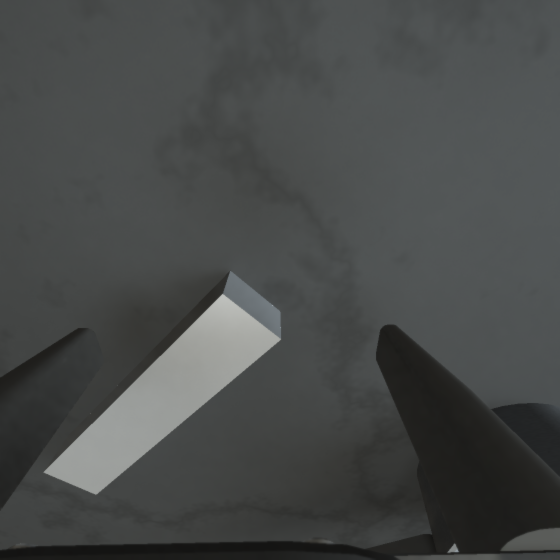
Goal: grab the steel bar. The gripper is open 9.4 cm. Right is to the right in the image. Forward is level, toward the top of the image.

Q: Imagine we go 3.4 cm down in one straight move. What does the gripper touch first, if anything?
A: Nothing
